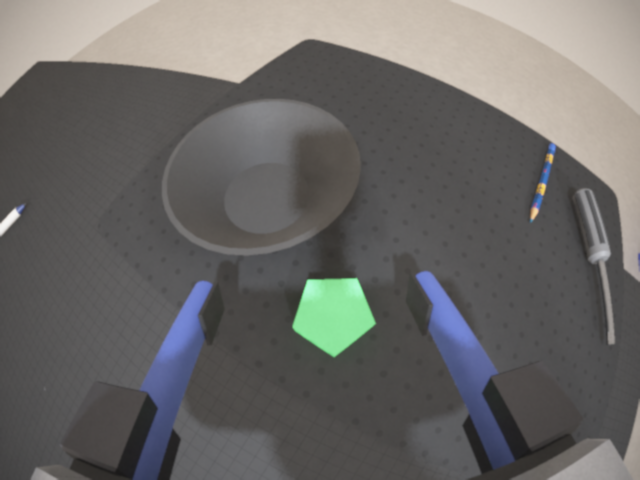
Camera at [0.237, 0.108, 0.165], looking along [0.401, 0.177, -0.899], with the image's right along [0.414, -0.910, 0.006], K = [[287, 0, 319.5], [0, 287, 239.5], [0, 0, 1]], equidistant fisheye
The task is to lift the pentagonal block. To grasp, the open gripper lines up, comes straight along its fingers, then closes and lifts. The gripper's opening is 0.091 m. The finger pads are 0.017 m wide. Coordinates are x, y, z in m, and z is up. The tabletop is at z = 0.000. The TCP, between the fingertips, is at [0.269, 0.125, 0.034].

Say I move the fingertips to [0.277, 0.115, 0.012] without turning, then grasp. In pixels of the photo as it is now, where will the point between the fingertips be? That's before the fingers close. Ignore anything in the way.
[336, 298]

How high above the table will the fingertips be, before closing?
0.012 m

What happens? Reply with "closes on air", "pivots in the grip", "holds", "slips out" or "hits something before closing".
holds

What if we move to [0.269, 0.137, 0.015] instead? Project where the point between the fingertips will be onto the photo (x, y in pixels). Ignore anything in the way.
[294, 293]

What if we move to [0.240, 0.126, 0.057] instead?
[278, 342]

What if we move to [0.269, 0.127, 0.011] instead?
[311, 302]

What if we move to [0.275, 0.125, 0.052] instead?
[320, 269]

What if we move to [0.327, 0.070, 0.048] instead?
[459, 224]

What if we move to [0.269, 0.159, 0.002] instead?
[263, 283]

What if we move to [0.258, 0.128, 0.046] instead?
[296, 305]

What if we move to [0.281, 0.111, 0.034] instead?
[351, 283]
